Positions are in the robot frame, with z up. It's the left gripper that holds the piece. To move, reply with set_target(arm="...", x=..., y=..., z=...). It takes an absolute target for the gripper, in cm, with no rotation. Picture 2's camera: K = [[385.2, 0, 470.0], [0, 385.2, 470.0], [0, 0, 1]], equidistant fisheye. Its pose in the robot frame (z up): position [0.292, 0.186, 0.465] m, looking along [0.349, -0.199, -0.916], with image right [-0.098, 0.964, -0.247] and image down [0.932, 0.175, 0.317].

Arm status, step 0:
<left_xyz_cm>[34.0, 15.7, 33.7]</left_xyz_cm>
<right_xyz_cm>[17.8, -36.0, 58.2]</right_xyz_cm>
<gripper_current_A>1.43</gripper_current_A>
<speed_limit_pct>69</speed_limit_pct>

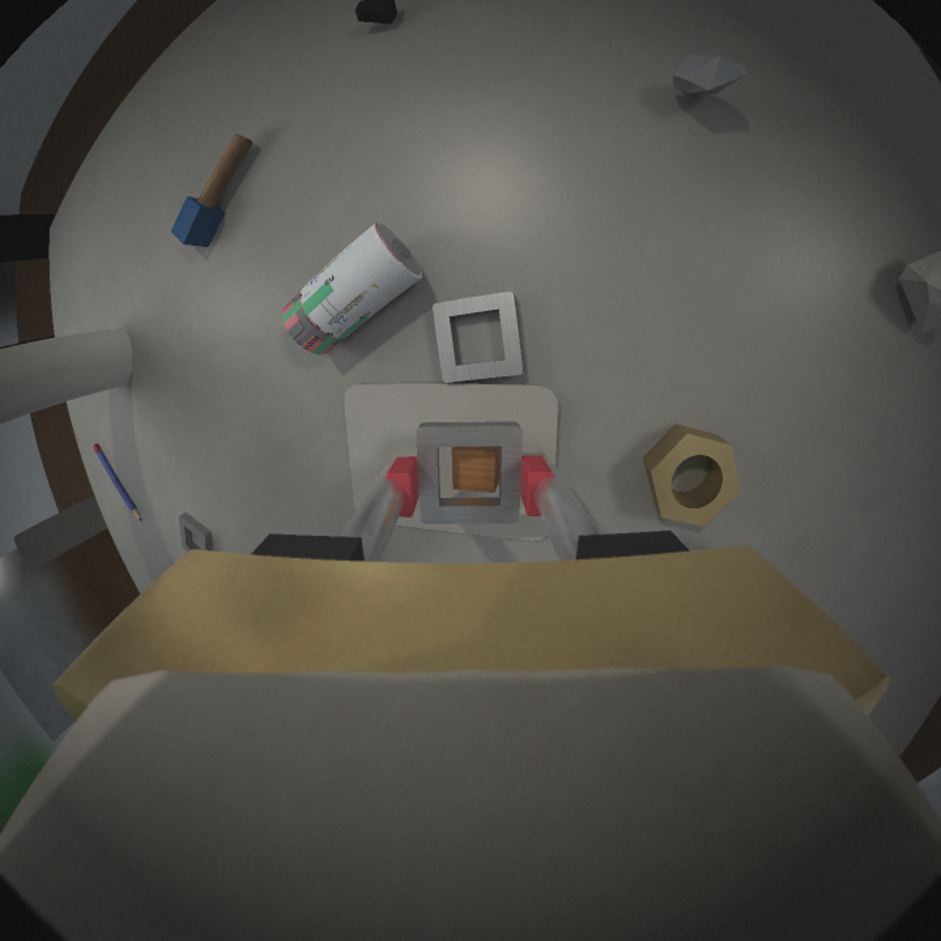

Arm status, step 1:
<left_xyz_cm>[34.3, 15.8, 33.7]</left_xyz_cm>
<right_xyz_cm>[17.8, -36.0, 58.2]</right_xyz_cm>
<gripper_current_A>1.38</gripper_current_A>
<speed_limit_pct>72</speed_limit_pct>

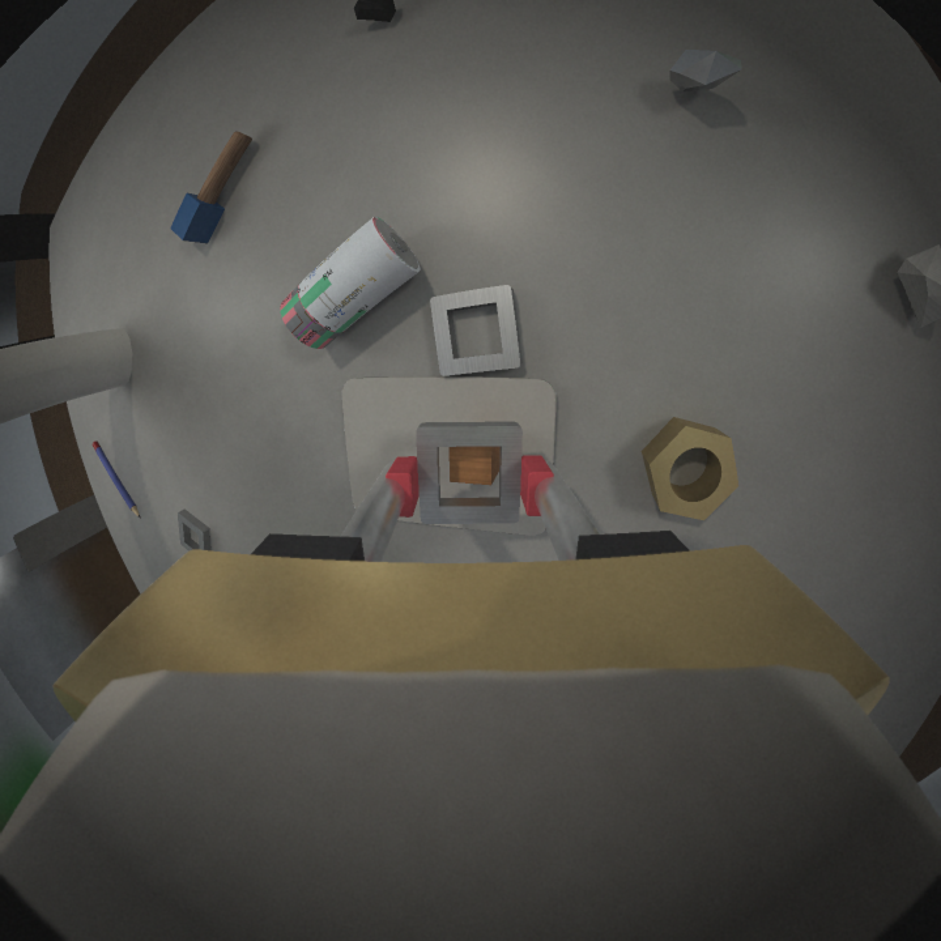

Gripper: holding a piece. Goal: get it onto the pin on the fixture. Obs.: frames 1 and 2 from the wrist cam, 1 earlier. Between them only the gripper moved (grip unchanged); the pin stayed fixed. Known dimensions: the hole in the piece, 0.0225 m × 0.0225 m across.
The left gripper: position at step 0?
[34.0, 15.7, 33.7]
